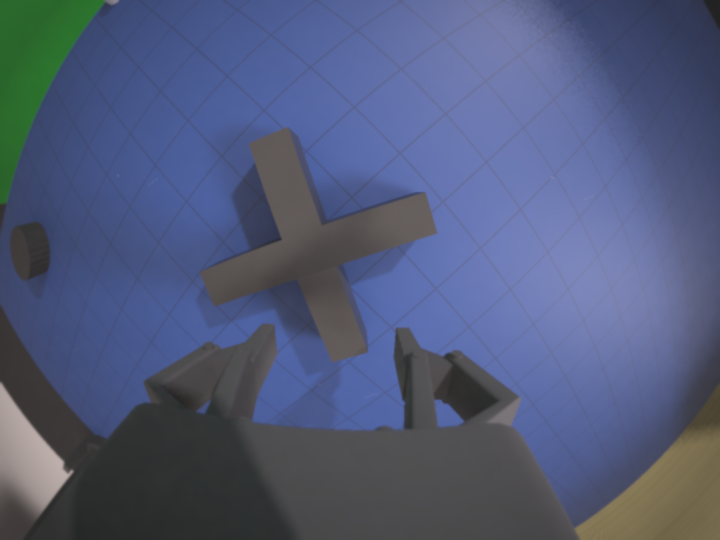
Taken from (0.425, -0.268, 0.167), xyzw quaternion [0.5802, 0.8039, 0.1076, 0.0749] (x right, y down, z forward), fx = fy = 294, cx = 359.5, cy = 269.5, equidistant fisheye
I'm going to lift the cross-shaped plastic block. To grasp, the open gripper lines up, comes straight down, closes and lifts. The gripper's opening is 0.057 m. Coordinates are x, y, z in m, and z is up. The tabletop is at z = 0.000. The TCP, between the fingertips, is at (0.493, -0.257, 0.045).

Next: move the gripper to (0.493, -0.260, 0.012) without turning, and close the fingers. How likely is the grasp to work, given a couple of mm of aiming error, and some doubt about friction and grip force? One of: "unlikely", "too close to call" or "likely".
likely

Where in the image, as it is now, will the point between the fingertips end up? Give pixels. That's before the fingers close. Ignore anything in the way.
(334, 314)

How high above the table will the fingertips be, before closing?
0.012 m
